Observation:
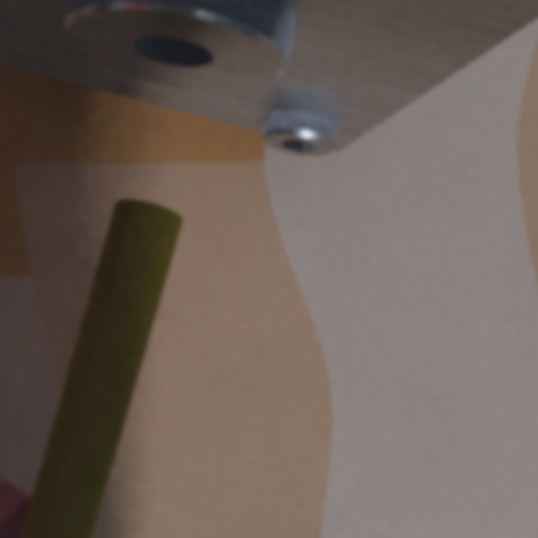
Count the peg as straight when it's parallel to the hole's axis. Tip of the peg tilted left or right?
Right
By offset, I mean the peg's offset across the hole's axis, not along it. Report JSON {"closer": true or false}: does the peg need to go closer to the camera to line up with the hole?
{"closer": true}
